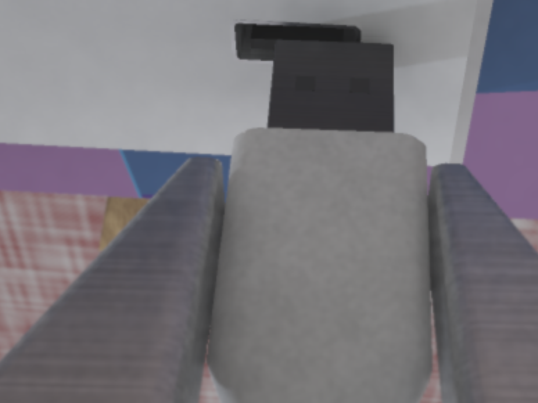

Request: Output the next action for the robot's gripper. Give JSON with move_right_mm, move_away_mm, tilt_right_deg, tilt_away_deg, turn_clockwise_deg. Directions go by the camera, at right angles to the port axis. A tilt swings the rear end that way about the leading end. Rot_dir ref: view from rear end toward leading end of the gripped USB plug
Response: {"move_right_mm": -4.1, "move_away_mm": -0.3, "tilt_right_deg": -2, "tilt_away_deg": -9, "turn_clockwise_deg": 0}
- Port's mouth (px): [295, 44]
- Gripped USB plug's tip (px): [334, 54]
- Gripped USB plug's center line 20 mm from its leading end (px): [326, 225]
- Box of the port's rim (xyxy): [234, 22, 357, 65]
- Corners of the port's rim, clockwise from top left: [234, 22], [357, 28], [355, 65], [236, 59]
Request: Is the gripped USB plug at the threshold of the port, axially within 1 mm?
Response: Yes
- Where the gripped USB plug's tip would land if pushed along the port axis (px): [334, 50]
